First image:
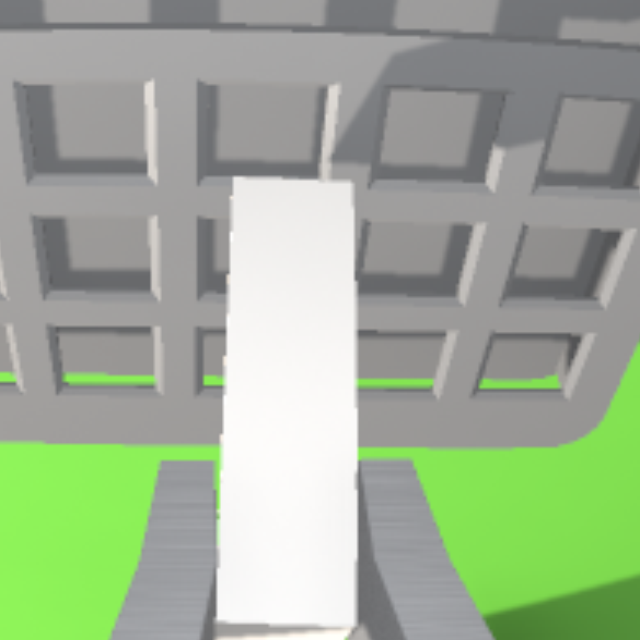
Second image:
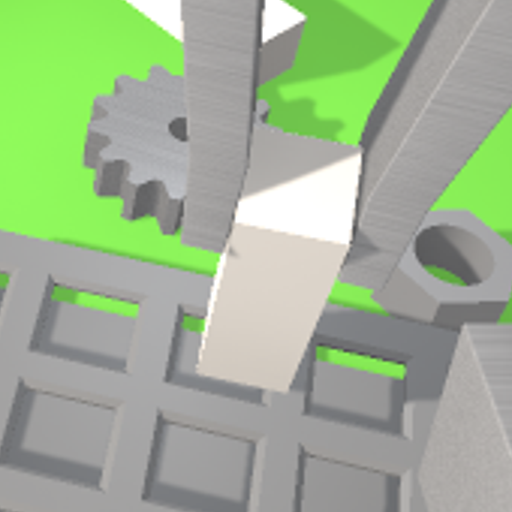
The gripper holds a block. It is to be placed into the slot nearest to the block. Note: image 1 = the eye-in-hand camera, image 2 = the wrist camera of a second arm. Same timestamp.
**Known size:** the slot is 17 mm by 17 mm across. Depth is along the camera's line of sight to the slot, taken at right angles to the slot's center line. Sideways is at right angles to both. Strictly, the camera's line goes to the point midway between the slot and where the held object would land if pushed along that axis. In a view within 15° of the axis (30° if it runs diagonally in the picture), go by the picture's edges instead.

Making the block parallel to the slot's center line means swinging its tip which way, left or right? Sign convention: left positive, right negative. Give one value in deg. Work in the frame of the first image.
3
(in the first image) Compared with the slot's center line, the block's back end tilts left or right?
left
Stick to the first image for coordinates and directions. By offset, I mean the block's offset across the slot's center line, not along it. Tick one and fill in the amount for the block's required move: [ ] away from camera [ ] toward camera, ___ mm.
Toward camera, 5 mm
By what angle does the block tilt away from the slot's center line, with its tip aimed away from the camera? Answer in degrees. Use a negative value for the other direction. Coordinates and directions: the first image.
-16
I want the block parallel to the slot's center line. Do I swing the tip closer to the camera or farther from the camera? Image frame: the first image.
farther
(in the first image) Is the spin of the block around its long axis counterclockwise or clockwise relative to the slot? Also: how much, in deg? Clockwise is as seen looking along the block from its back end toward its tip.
0°
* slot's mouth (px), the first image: [265, 136]
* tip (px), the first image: [289, 209]
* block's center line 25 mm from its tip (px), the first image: [287, 372]
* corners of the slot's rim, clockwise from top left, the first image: [207, 88], [329, 90], [319, 181], [206, 179]
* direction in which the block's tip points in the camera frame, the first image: [0.05, -0.91, 0.41]
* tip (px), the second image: [248, 342]
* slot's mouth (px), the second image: [223, 353]
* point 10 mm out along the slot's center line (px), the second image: [233, 320]
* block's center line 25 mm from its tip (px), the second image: [267, 285]
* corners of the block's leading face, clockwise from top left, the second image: [211, 293], [299, 311], [286, 393], [196, 374]
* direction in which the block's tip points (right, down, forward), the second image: [0.03, 0.48, 0.88]
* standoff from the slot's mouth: 11 mm
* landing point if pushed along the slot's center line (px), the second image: [237, 377]
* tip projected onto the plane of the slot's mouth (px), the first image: [285, 161]
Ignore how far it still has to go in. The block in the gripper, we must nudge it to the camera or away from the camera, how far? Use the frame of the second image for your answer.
Away from the camera, 4 mm.
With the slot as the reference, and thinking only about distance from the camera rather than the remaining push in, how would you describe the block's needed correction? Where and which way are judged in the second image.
Further from the camera
